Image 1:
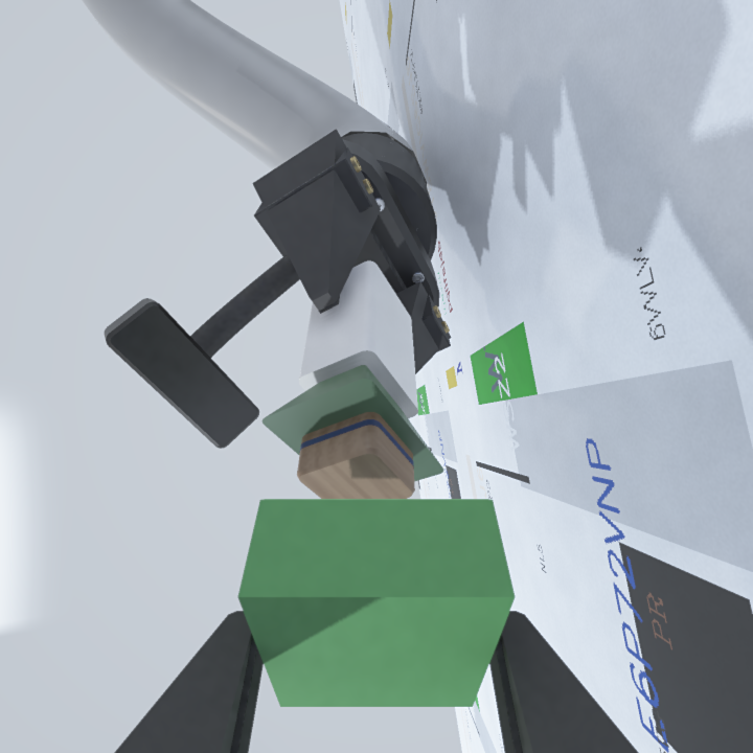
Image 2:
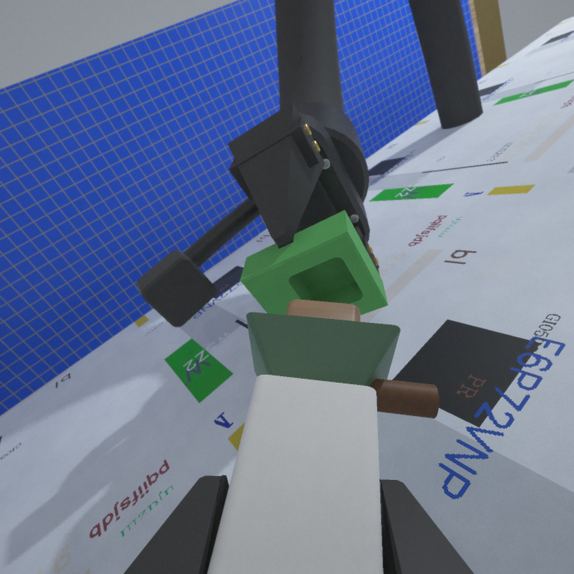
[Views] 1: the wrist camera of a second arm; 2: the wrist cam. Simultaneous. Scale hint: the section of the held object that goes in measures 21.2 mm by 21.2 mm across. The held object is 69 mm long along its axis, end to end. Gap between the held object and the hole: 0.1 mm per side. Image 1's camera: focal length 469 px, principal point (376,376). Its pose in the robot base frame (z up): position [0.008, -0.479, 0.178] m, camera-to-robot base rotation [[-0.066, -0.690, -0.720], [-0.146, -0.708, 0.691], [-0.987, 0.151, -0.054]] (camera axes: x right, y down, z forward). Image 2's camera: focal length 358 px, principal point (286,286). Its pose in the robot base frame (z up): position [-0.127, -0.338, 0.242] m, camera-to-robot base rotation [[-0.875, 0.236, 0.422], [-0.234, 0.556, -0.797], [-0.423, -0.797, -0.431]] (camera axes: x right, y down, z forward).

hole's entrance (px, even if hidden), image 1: (372,580)
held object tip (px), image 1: (356,486)
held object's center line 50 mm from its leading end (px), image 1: (362,343)
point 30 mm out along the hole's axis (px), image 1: (373,460)
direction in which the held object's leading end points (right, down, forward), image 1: [-0.01, 0.71, -0.71]
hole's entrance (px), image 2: (326,288)
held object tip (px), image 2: (322,324)
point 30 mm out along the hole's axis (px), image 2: (328,351)
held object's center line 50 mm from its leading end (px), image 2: (303,503)
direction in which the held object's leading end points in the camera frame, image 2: [0.15, -0.66, 0.73]
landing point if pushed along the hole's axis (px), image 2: (321,280)
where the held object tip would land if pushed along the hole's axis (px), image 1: (353,580)
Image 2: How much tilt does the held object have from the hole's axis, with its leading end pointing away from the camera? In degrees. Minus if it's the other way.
-3
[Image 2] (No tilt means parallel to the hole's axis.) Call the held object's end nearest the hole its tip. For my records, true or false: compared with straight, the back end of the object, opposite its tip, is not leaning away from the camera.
False
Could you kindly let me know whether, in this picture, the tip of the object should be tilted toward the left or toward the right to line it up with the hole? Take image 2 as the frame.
The tip should be tilted toward the left.
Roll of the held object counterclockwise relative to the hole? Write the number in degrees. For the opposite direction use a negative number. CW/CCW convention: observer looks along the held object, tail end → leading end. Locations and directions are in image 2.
-29
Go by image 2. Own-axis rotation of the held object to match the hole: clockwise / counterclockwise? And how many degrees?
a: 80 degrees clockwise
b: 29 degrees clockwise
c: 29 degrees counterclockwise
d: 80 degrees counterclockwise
c
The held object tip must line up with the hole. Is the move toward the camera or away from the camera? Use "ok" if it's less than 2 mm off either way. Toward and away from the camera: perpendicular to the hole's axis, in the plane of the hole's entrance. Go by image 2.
away
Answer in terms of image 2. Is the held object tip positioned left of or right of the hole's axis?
left
